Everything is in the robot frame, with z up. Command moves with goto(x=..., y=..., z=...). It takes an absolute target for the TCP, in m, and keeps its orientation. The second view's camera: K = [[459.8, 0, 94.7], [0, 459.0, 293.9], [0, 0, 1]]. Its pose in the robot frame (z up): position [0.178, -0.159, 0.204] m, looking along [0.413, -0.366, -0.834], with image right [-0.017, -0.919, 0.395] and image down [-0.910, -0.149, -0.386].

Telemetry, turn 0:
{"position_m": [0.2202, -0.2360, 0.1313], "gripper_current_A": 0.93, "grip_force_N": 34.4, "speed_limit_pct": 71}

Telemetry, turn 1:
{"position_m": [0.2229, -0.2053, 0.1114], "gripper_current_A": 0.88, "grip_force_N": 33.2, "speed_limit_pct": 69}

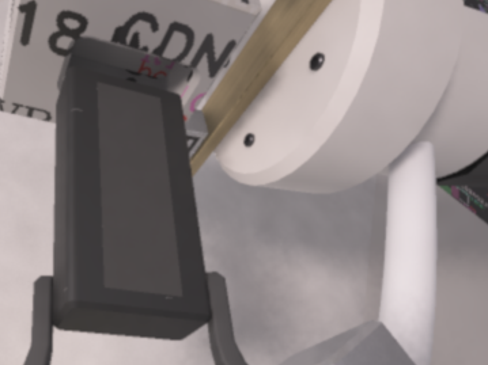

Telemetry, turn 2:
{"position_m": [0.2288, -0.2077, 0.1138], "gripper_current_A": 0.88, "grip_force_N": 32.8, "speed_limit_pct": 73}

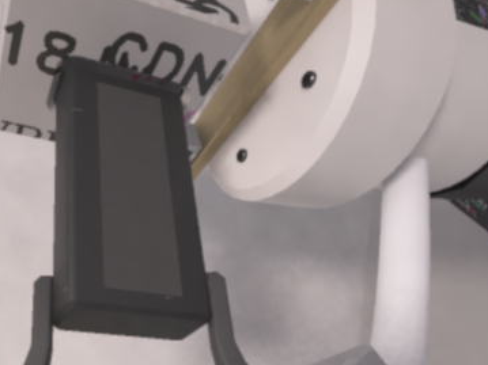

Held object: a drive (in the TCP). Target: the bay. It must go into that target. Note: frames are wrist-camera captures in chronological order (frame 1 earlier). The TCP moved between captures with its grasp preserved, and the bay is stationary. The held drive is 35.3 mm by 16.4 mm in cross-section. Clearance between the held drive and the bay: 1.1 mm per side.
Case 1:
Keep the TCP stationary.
goto(x=0.2288, y=-0.2077, z=0.1138)
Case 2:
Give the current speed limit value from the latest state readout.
73%
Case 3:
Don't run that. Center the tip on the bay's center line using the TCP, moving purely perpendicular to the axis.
goto(x=0.2288, y=-0.2080, z=0.1134)
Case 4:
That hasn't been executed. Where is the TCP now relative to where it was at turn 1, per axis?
[0.0059, -0.0024, 0.0024]
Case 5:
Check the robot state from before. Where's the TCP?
[0.2288, -0.2077, 0.1138]
